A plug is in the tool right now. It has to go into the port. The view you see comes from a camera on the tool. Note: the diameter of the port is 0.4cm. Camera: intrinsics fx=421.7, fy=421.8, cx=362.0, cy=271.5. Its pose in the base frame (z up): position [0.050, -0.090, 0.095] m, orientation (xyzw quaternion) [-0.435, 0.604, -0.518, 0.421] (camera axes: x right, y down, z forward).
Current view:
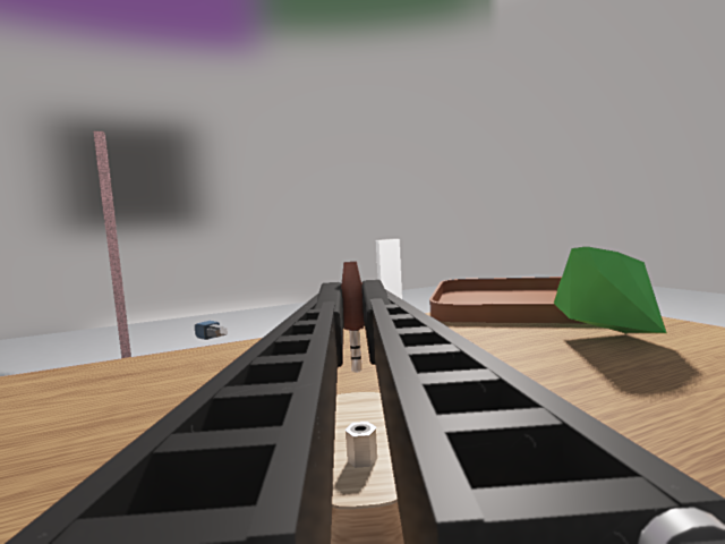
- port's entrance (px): (360, 428)
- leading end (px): (356, 371)
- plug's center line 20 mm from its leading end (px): (353, 310)
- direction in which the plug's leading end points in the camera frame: [0.06, 1.00, 0.00]
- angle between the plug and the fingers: 99 degrees
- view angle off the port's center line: 63 degrees

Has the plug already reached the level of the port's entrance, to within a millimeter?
no
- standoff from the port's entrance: 18.4 mm
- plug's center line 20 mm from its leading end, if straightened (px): (353, 311)
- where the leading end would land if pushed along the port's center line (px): (360, 425)

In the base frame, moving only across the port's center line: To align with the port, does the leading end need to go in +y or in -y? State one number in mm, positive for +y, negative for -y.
0.4

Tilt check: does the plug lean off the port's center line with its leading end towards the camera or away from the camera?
towards

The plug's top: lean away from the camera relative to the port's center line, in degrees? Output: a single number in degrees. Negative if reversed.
6

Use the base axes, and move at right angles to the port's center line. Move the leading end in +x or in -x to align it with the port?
-x

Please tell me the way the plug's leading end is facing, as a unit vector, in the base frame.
[-0.11, 0.03, -0.99]

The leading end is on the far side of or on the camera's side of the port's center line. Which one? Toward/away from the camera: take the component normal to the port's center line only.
far side

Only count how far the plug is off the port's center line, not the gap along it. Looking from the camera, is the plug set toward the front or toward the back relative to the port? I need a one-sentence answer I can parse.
It is set toward the back.

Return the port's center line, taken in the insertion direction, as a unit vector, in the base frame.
[0.00, 0.00, -1.00]
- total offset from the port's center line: 2.0 mm
